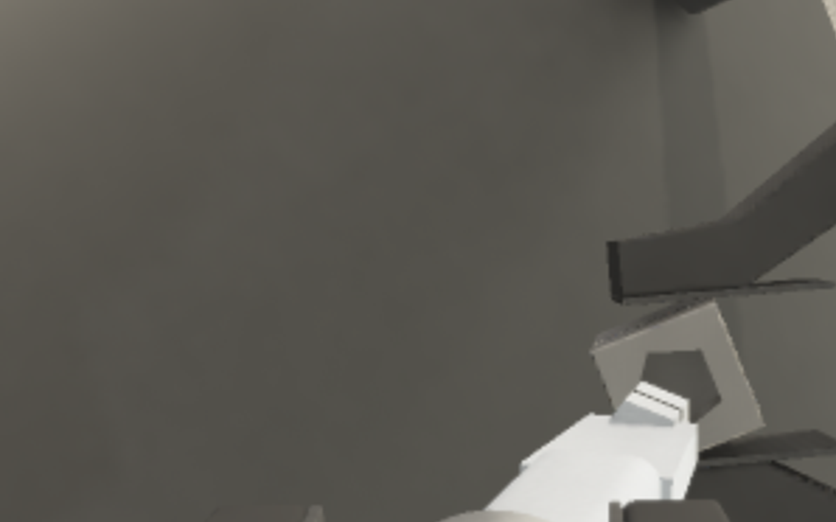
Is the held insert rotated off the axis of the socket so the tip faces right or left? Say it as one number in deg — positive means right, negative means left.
+11
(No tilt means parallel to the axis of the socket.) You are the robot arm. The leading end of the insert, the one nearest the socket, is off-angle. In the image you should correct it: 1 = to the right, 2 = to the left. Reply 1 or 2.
2
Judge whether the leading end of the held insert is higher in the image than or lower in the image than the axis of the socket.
lower
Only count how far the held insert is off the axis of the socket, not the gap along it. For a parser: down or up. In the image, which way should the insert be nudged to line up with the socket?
up
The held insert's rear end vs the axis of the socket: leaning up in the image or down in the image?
down
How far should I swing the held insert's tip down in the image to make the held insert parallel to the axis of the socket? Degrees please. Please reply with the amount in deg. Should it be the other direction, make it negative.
+4
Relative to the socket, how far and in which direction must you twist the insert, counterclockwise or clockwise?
Twist it 24° counterclockwise.
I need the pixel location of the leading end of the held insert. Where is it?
(655, 421)
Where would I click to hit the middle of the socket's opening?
(677, 388)
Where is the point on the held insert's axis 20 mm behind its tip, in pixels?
(621, 463)
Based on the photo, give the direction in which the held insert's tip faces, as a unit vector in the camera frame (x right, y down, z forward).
[0.28, -0.03, 0.96]
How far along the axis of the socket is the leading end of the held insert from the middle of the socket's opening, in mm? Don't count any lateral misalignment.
Can't tell exactly when looking along the axis: probably 5 to 26 mm. A side view would help.
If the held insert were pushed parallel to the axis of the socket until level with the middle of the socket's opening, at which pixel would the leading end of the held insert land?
(656, 405)
